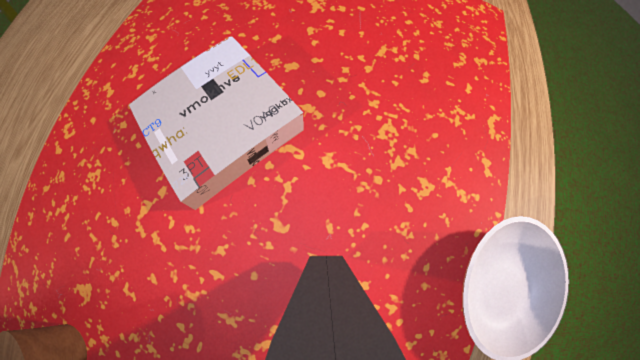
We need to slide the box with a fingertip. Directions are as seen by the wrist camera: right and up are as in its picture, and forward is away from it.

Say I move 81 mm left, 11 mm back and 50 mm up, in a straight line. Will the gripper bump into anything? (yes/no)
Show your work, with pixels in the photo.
Path of the gripper's tip: [325, 262] to [167, 166]
Height above the table: 15 mm to 37 mm
Nothing is in the way.
Answer: no
